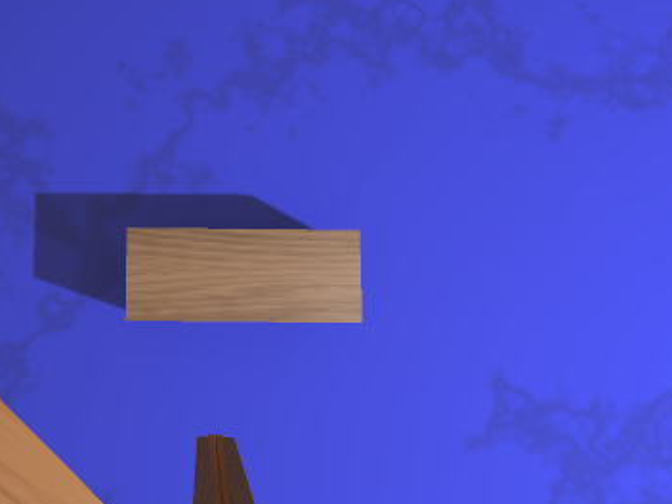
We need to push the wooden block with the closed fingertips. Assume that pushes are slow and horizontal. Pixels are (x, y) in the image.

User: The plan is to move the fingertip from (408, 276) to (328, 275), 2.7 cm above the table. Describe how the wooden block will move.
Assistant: It slides along with almost no turn.
